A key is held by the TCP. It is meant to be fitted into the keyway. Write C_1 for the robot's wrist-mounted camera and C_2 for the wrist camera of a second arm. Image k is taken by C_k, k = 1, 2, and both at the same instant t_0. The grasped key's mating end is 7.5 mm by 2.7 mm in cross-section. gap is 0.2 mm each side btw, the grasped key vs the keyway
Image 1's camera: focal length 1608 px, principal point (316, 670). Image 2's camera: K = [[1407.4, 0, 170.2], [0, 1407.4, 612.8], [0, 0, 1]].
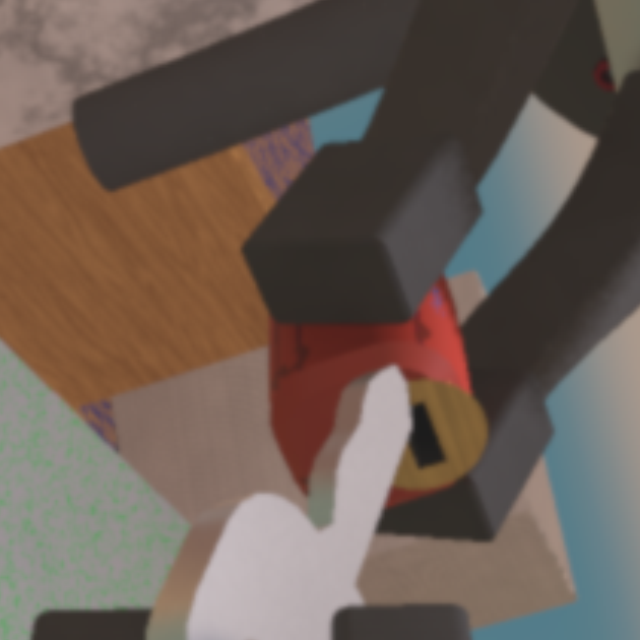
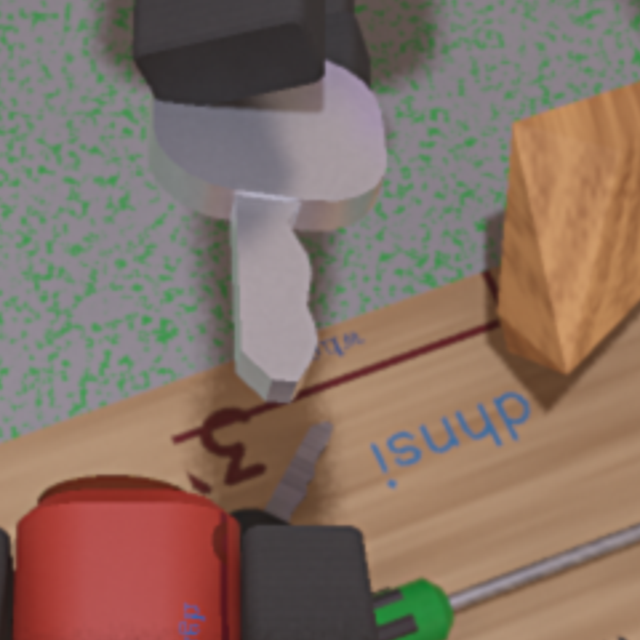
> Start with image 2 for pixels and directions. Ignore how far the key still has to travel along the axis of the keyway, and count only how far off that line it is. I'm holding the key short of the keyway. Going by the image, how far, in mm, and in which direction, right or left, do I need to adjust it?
14.5 mm, left

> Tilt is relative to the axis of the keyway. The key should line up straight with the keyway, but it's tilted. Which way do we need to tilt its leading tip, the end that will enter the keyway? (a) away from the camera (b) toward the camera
a

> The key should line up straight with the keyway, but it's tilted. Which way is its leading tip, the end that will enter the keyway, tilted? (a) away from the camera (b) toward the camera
b

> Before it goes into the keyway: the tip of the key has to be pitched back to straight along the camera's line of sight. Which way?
Away from the lens
